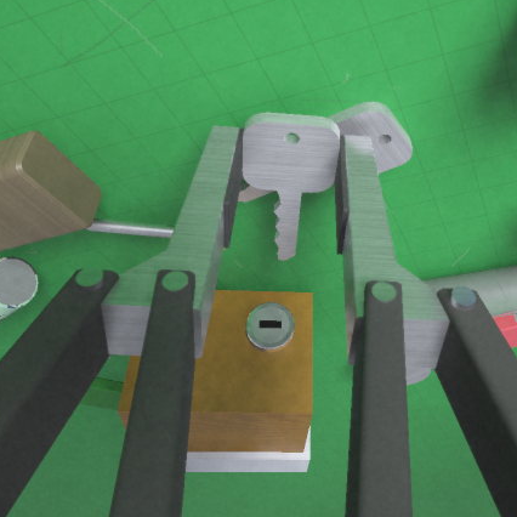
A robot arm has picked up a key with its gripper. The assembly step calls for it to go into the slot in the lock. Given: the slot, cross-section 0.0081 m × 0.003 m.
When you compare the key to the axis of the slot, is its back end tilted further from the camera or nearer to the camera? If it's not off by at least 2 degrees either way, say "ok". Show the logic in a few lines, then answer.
If it were straight, the key would be seen about 31° from end-on
It's seen about 35° from end-on
Its back end leans 35 - 31 = 4° further from the camera, so its leading end points nearer to the camera
So: Further
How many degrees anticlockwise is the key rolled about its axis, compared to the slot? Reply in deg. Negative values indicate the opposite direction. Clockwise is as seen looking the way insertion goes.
-2
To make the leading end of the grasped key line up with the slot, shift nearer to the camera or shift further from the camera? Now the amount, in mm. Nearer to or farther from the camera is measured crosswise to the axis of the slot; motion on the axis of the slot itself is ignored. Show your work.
Leading end at (282, 256), slot at (270, 324)
Gap along the axis ≈ 41.8 mm
Pushed straight in, it lands at (277, 316)
Its miss has a component of 8.1 px further from the camera
Scale that way ≈ 2.61 px/mm
Offset = 8.1 / 2.61 = 3.1 mm
So: Nearer, 3.1 mm
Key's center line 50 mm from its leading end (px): (291, 143)
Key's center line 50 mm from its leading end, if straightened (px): (291, 153)
